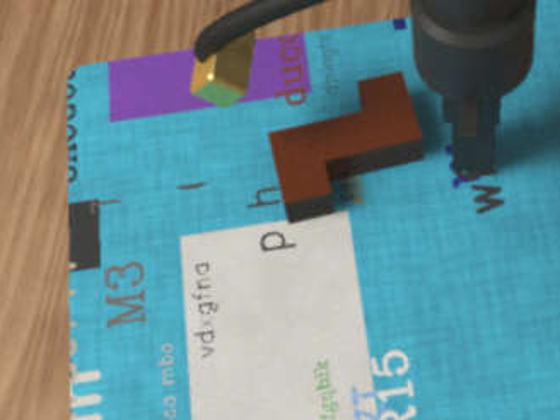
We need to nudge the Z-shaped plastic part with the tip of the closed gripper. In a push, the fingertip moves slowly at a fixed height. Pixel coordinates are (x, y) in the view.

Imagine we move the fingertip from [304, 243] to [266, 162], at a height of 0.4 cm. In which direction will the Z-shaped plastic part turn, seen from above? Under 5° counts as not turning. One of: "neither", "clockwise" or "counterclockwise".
clockwise
